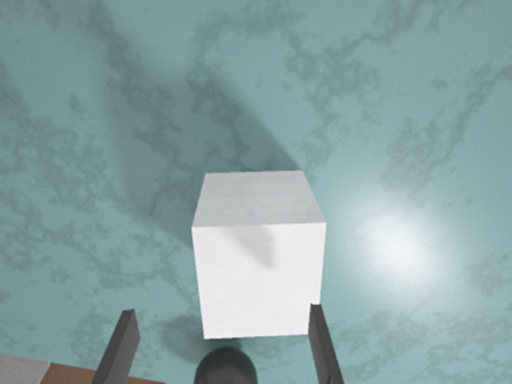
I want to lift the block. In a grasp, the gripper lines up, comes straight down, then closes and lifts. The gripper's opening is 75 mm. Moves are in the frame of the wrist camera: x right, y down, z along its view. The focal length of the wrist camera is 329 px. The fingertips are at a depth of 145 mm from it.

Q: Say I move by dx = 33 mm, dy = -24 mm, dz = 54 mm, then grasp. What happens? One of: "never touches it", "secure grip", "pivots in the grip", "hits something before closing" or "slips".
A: hits something before closing

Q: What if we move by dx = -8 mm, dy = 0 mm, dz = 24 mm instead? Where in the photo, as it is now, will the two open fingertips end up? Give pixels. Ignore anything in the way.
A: (138, 304) and (285, 300)

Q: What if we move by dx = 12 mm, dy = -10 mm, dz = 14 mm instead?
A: (173, 291) and (328, 286)
